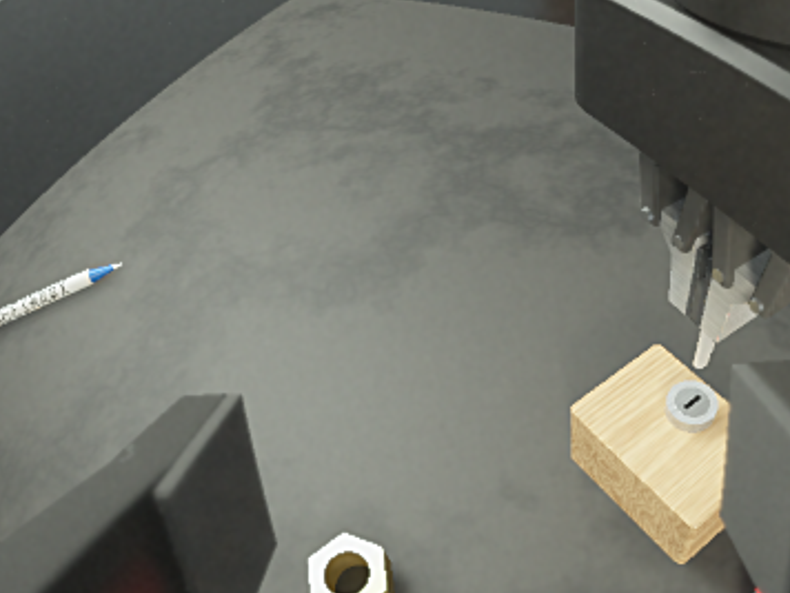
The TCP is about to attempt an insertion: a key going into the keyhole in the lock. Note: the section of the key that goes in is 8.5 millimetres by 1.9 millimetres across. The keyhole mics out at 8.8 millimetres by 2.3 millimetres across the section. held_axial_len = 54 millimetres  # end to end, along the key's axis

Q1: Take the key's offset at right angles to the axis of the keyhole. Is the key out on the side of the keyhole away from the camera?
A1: Yes
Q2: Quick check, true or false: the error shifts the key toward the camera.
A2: False
